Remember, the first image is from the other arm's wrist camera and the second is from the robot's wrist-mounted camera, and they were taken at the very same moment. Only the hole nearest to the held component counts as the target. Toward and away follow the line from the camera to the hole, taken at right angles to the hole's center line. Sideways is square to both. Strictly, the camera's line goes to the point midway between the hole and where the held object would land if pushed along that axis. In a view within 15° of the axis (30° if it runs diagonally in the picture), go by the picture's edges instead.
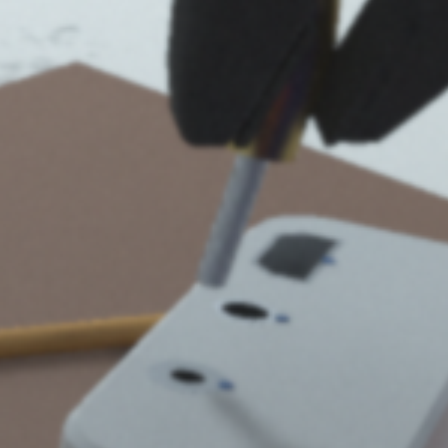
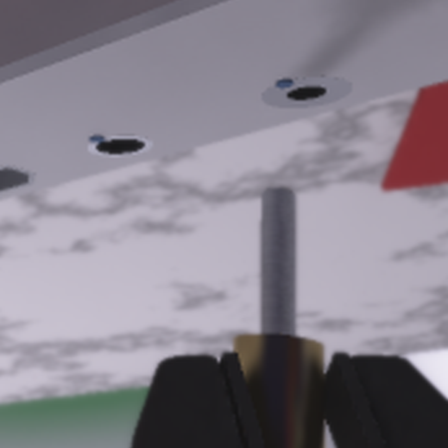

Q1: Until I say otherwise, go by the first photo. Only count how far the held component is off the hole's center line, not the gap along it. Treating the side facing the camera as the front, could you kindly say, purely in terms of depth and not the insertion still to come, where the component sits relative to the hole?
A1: Behind it

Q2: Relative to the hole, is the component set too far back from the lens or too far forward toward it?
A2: Too far back from the lens, 5.7 mm.

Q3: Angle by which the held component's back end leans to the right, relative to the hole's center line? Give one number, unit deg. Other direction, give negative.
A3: 7

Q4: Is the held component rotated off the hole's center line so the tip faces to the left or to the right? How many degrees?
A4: 7 deg left

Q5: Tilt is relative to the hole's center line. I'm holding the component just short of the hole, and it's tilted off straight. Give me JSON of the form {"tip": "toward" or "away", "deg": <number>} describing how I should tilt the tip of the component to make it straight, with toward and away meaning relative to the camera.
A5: {"tip": "away", "deg": 4}

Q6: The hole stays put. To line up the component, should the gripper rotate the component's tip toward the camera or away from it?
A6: Rotate the tip 4° away from the camera.

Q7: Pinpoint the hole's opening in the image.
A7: x=187, y=376

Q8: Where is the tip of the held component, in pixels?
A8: x=209, y=285

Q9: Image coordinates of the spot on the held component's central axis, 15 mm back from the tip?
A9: x=248, y=173

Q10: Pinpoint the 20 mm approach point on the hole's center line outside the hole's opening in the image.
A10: x=218, y=229

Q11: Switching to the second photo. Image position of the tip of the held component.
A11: x=278, y=190

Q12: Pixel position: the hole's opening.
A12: x=306, y=92

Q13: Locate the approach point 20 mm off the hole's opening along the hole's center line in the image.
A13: x=332, y=259

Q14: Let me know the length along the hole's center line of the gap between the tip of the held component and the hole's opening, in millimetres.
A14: 10.6

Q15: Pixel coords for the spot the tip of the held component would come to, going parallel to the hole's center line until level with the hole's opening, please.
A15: x=267, y=106

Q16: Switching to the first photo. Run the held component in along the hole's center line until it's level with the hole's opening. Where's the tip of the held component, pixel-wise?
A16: x=193, y=360

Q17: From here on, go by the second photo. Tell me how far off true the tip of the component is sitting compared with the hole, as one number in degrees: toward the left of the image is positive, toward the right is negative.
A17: -7°

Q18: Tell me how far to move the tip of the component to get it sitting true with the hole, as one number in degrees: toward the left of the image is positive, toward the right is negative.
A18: 7°

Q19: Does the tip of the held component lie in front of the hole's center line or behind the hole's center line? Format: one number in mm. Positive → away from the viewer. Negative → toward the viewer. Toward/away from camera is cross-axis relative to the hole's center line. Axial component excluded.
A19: 3.3

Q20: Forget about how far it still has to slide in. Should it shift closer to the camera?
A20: Yes
